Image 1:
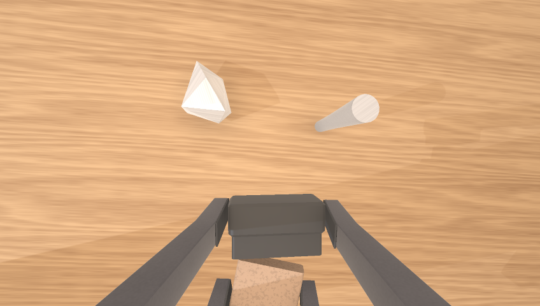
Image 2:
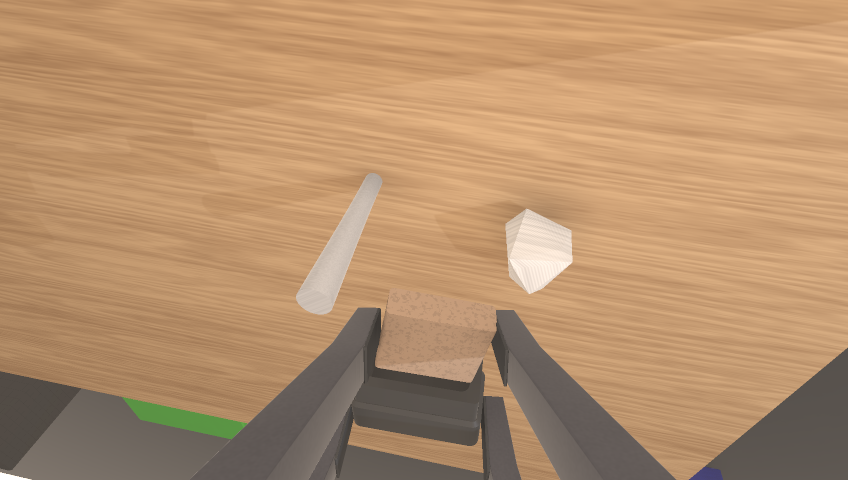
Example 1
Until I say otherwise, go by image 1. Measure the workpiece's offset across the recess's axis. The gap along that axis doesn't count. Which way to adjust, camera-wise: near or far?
Far.
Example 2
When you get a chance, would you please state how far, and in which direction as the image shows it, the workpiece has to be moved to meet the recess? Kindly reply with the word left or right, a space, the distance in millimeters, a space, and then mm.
right 2 mm
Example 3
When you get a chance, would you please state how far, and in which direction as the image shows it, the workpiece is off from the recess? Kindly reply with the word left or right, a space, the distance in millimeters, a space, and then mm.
left 2 mm
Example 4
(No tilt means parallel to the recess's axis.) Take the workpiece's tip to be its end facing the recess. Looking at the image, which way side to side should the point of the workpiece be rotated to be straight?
Left
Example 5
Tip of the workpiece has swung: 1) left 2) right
2
